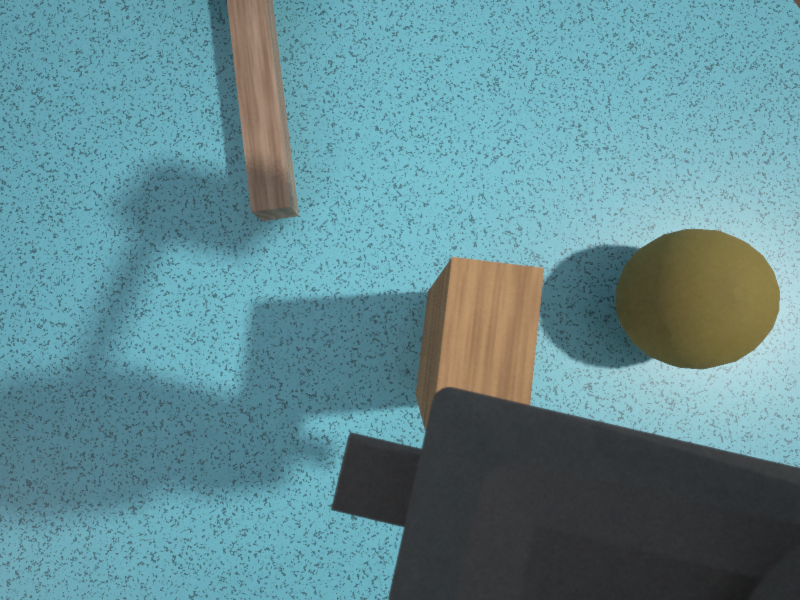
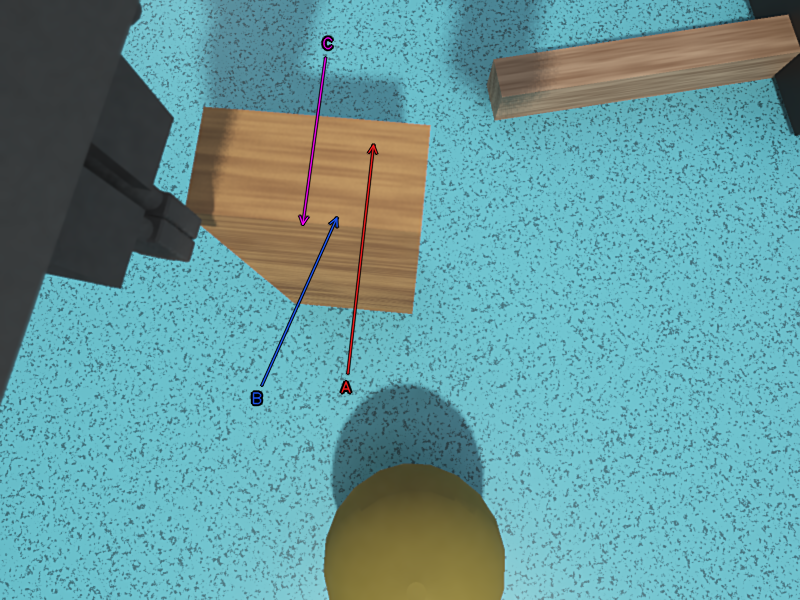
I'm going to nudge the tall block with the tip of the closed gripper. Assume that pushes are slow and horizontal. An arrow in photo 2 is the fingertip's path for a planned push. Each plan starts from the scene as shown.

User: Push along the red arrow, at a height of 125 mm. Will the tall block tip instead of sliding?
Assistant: Yes

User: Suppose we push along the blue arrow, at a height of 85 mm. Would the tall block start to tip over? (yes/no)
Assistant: yes
